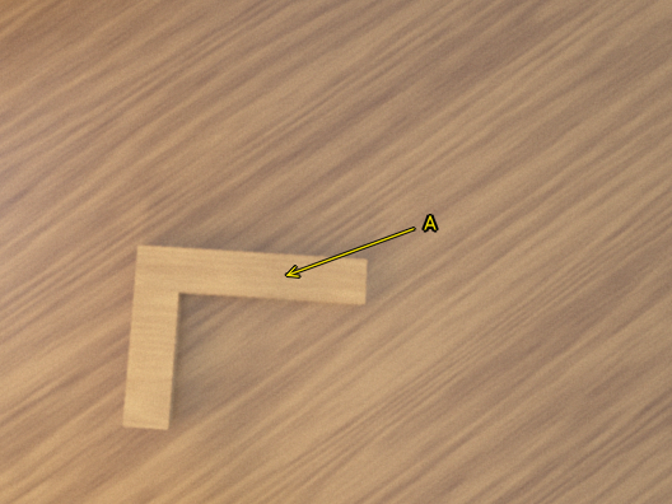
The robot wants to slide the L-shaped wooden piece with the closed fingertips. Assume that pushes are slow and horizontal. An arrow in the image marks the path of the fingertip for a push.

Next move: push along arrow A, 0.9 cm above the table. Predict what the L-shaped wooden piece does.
It slides, and turns clockwise by about 15° (seen from above).
